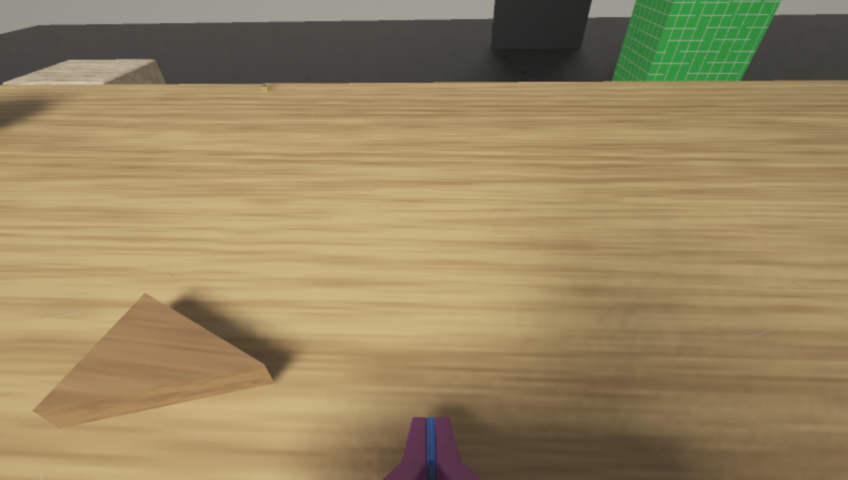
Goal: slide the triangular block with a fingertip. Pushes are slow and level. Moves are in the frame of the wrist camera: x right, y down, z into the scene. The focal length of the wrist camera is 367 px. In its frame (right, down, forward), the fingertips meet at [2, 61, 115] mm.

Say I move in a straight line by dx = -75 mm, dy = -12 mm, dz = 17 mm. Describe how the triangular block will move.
It slides, and turns counterclockwise by about 10° (seen from above).

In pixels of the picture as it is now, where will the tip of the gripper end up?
[222, 374]

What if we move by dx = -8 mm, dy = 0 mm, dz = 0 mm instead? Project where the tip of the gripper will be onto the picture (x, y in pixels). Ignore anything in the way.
[404, 433]
